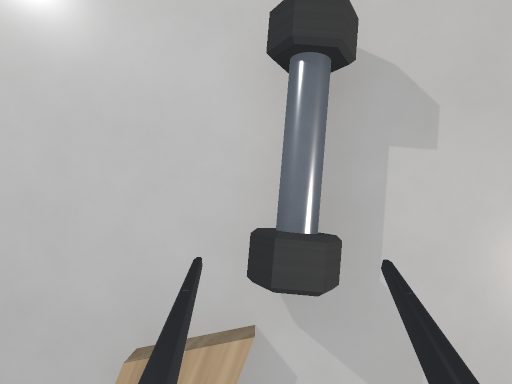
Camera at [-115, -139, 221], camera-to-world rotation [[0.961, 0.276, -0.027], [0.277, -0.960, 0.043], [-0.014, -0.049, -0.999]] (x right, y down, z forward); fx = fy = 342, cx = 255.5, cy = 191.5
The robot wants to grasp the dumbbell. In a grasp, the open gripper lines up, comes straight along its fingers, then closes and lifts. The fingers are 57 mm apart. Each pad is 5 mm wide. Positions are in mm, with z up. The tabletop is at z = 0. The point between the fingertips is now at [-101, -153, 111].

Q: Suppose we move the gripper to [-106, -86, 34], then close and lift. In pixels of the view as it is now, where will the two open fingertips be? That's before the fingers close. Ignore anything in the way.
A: [251, 121] and [355, 122]

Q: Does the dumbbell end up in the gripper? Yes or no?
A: No

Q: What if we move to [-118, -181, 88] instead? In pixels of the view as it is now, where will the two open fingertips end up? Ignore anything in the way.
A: [147, 311] and [297, 313]

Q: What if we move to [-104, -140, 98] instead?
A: [208, 219] and [369, 221]
